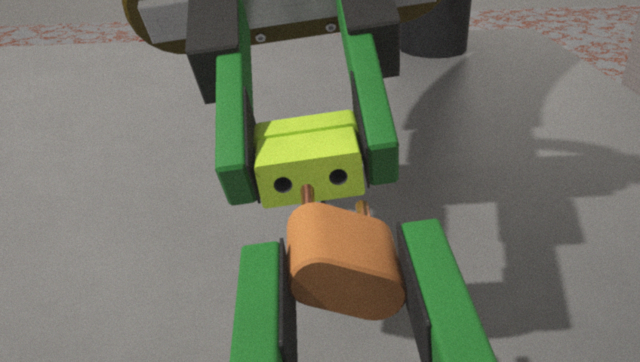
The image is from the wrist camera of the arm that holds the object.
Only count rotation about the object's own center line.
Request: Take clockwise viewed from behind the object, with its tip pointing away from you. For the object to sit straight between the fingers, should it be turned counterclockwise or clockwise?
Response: Counterclockwise
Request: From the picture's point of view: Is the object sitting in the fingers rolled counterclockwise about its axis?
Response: No
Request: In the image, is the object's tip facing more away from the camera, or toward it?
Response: Away
